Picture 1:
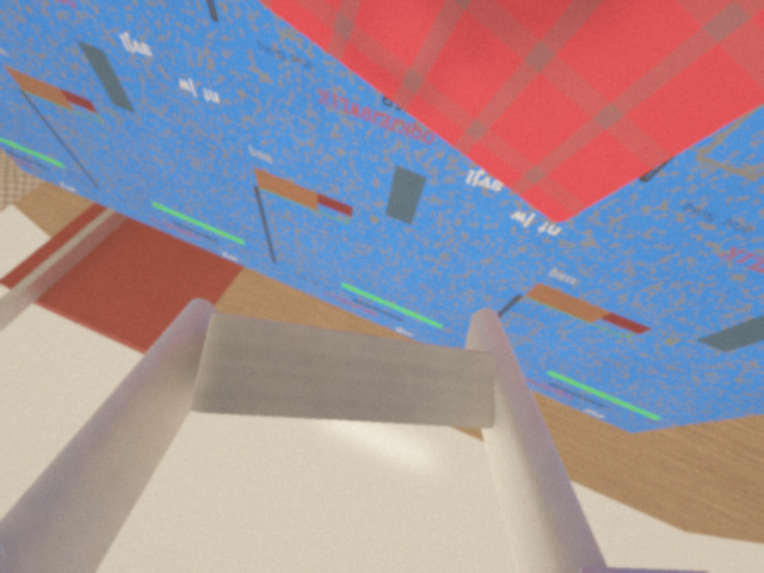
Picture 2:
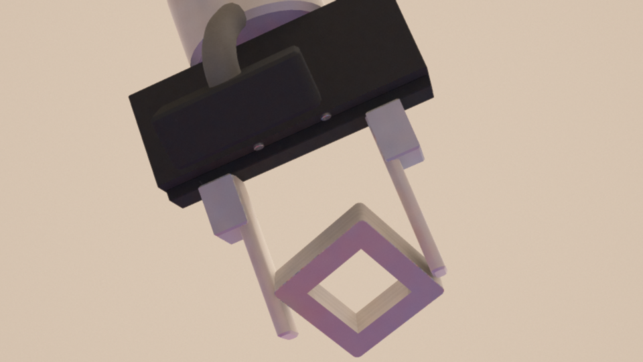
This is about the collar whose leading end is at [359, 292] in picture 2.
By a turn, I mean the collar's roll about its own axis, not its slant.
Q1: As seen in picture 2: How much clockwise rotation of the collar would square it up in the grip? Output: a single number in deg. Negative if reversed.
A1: 21

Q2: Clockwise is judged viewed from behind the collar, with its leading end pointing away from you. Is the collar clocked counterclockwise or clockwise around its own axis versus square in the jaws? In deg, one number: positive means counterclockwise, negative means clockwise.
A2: -21

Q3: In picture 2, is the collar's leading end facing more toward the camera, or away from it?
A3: toward

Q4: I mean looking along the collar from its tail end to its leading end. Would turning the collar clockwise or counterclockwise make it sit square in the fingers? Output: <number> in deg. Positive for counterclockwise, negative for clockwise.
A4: 21
